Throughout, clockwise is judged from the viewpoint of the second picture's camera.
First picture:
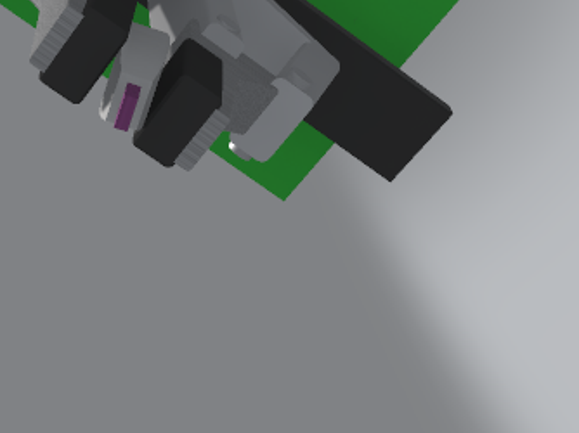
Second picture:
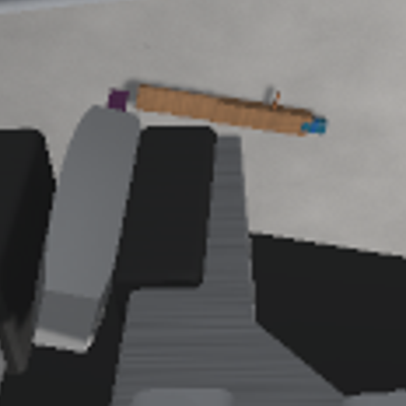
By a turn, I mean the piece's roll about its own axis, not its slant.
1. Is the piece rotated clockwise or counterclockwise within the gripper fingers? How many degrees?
Clockwise, 18°
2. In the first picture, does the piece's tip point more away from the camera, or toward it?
Toward
